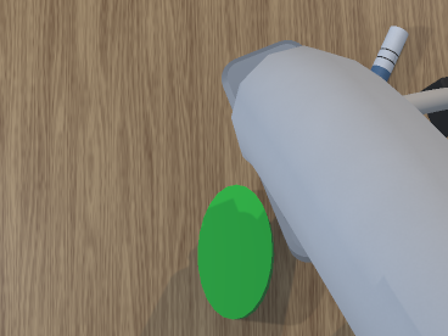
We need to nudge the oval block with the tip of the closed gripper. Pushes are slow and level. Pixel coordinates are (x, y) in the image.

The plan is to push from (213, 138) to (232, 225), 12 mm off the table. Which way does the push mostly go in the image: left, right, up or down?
down

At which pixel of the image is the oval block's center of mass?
(236, 252)

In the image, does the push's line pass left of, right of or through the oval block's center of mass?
Through it

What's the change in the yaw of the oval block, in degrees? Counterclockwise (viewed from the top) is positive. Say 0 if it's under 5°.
0
